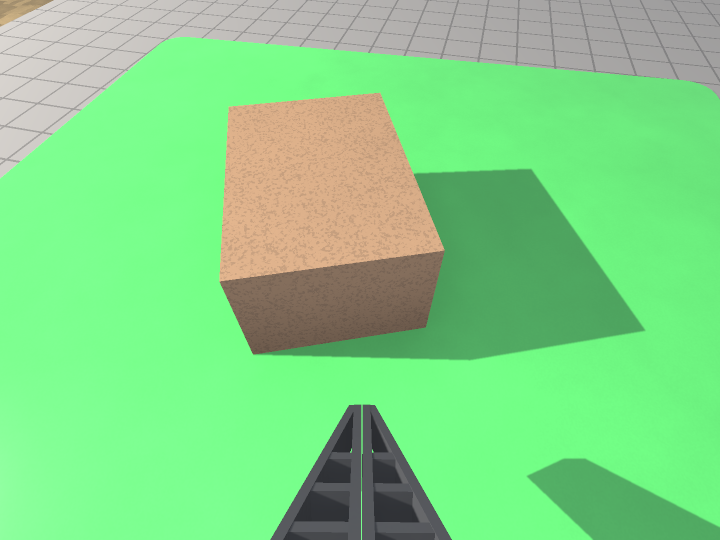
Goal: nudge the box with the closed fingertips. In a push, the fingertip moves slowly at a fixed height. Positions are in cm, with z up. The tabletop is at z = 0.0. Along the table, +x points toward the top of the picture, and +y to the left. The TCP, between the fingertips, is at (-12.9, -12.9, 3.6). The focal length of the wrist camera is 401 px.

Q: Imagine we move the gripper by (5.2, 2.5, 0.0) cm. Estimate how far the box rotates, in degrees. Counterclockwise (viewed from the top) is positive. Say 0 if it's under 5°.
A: -7

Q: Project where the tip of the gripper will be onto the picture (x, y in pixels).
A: (290, 271)

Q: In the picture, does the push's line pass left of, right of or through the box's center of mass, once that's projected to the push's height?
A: Left of it

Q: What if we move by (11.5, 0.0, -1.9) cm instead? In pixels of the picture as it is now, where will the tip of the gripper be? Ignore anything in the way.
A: (361, 194)
